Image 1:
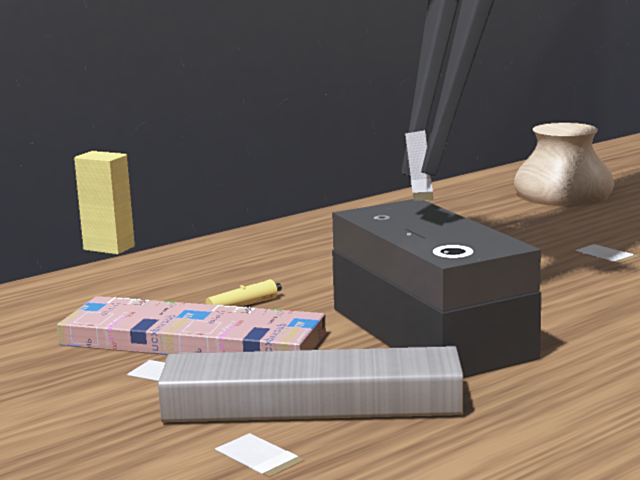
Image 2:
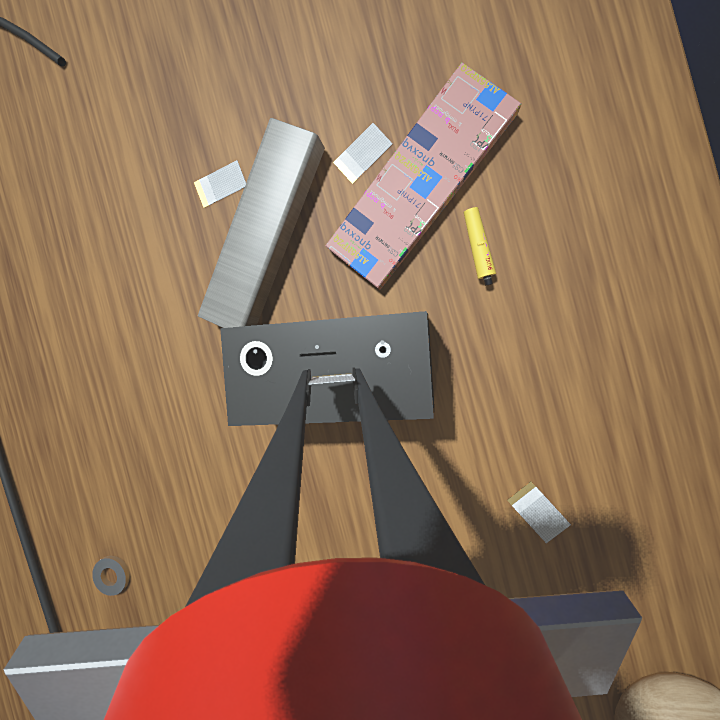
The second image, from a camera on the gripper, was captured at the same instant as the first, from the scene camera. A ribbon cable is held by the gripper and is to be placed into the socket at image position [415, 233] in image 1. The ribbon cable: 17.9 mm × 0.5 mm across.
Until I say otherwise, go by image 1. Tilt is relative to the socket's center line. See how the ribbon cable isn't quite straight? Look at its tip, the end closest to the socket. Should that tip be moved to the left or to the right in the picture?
Left

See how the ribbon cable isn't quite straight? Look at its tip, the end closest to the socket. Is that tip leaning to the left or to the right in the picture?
Right

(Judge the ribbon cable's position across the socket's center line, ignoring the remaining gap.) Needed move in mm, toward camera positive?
13.5 mm

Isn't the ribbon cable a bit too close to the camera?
No

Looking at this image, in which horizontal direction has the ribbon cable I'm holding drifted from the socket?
To the right.

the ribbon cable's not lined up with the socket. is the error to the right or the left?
to the right

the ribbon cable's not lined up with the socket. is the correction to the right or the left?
to the left

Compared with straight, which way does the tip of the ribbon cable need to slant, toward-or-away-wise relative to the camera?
Away from the camera
